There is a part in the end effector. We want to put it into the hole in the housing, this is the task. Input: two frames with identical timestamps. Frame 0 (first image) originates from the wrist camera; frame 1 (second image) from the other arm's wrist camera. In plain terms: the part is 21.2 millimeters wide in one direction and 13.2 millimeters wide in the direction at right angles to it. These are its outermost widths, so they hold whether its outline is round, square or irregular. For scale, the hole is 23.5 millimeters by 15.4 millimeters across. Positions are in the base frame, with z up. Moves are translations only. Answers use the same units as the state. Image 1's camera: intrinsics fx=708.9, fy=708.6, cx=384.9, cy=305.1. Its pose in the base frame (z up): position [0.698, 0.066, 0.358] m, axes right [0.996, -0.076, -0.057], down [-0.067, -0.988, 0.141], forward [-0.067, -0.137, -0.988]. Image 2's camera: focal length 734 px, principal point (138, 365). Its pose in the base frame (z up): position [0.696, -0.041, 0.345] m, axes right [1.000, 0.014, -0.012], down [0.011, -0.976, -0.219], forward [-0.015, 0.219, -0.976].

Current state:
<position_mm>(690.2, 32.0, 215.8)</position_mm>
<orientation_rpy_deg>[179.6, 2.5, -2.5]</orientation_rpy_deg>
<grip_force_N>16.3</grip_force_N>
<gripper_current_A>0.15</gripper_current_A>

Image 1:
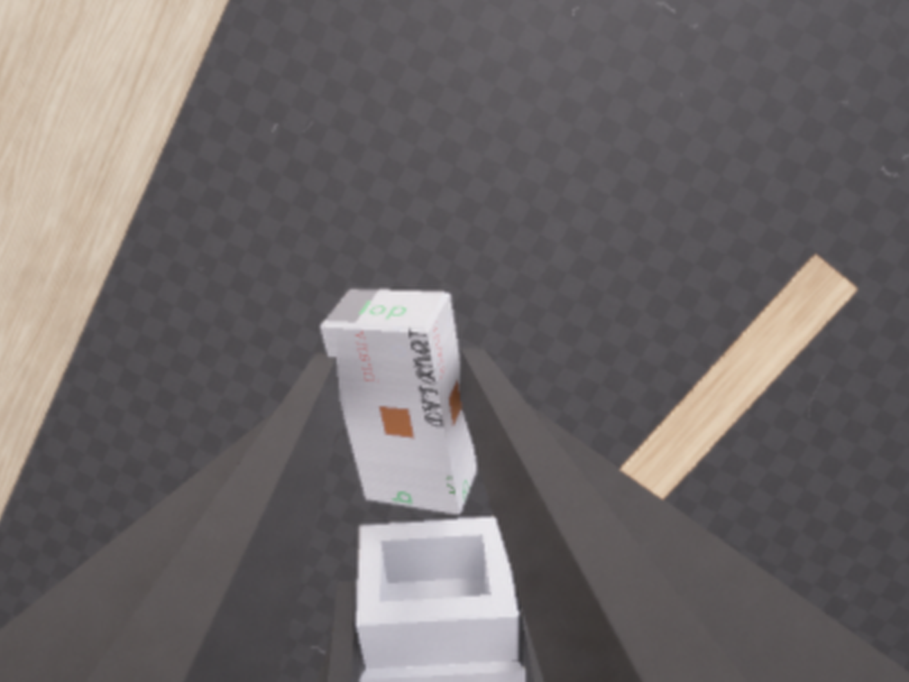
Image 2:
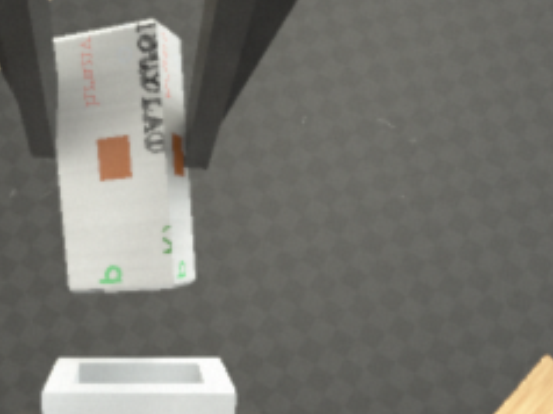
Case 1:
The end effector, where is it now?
(690.2, 32.0, 215.8)
